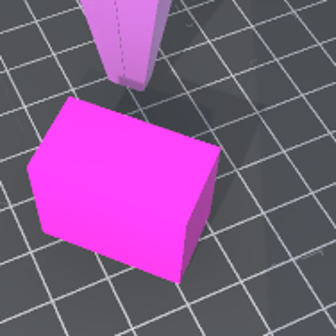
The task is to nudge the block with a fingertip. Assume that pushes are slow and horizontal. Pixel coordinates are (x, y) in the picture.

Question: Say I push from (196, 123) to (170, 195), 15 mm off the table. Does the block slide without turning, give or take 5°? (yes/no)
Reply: no
